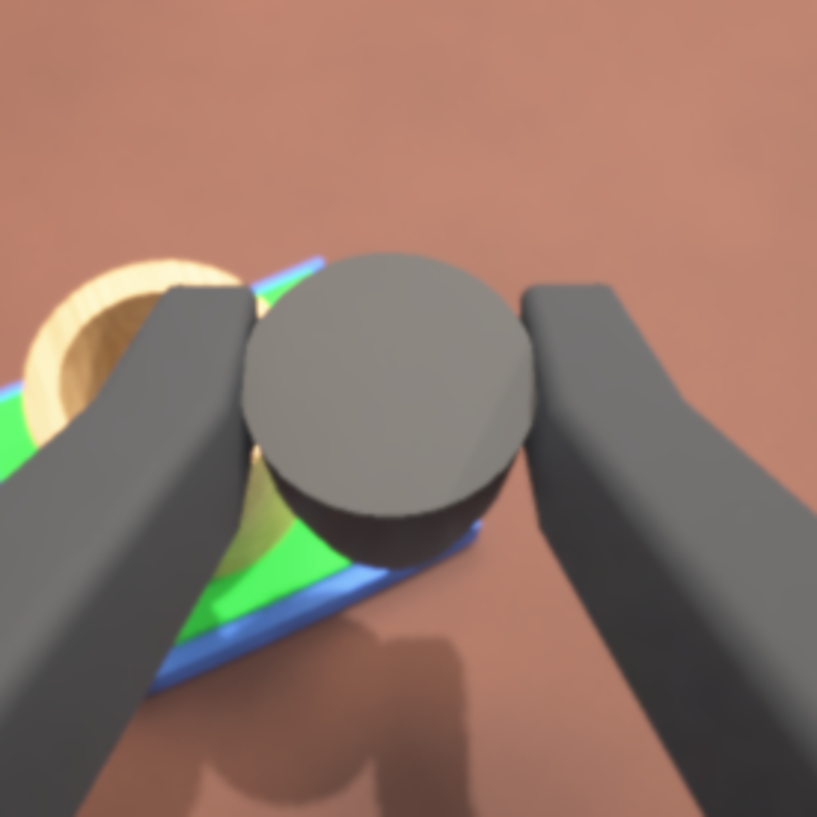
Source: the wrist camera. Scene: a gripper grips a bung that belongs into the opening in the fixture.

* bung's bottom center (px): [389, 486]
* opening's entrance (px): [154, 375]
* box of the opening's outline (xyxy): [58, 290, 253, 467]
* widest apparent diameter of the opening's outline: 198 px
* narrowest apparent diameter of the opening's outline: 173 px
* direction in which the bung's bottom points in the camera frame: [0.00, 0.64, 0.76]
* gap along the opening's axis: 7.0 mm
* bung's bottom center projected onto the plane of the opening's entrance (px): [389, 511]
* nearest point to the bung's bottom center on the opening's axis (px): [141, 344]

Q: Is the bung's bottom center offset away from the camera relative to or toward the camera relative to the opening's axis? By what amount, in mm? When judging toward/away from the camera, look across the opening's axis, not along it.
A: toward, 21.9 mm

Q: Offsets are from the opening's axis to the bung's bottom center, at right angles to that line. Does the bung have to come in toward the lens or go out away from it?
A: out

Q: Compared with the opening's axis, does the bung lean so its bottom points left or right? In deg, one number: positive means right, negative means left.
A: 0

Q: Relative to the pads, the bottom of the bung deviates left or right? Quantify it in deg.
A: 0 deg

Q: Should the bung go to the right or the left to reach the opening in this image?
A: The left
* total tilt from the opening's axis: 0 deg
